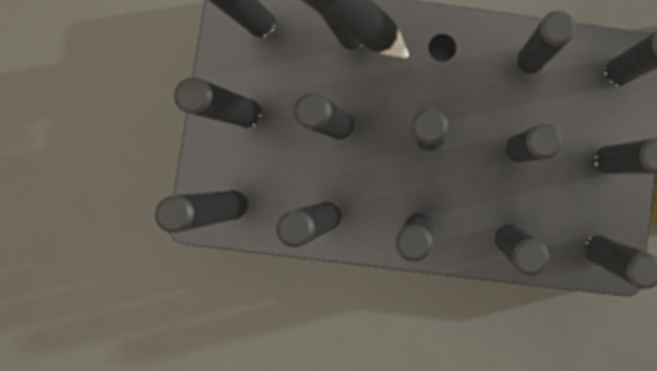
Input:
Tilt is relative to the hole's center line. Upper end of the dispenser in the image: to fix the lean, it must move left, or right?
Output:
right
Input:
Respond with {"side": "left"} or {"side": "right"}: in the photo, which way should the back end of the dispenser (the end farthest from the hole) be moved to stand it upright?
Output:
{"side": "right"}
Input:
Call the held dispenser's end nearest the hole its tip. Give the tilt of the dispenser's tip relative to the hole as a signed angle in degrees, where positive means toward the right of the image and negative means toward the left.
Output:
+12°
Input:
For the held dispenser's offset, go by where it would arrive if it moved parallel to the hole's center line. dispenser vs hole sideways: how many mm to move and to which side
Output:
10.0 mm, right
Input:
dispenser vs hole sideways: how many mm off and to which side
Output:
10.0 mm, left
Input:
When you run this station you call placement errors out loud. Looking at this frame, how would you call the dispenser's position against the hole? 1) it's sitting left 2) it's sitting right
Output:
1
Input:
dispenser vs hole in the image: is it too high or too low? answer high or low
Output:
low
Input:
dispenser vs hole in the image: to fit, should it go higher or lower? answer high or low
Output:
high
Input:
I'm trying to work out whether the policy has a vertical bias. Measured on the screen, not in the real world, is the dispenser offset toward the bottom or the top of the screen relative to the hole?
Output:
Bottom
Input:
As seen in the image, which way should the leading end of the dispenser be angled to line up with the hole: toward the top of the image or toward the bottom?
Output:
top
